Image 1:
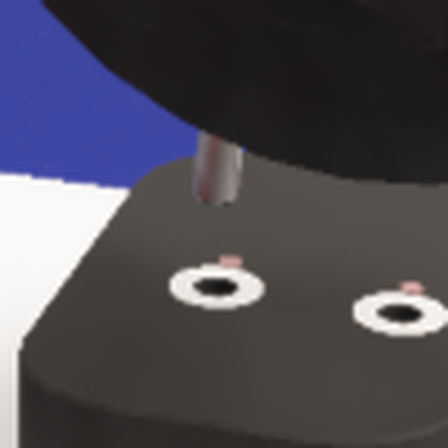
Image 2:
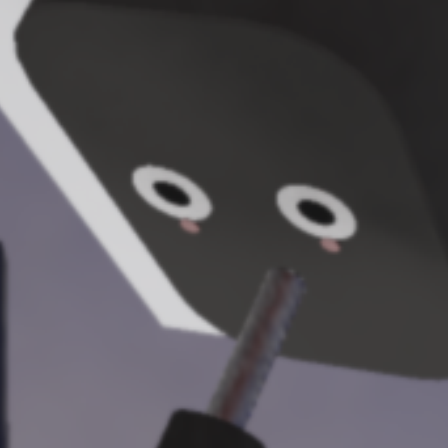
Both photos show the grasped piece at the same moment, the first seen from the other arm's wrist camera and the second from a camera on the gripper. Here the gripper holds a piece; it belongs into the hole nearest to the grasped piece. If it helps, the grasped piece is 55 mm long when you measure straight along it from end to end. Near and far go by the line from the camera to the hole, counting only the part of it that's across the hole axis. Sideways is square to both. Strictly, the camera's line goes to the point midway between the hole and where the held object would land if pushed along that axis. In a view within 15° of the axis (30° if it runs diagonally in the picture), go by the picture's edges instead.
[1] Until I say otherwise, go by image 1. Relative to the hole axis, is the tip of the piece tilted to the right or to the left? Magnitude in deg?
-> left, 5°
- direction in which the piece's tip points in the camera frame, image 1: [-0.12, 0.85, 0.52]

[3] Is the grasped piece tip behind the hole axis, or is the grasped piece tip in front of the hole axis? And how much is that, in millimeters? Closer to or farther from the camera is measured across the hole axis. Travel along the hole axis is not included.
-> in front, 0.5 mm
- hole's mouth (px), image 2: (316, 212)
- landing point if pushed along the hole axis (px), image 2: (318, 209)

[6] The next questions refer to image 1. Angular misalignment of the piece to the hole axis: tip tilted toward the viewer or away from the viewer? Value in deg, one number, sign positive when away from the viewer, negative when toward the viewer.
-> -4
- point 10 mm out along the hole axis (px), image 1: (220, 181)

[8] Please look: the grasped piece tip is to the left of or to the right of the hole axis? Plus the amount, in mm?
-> left, 0.5 mm
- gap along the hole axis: 8.4 mm
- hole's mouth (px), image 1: (216, 287)
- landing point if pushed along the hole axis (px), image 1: (210, 289)
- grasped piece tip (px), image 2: (289, 275)
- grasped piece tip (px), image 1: (213, 200)
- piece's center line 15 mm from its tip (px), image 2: (231, 405)
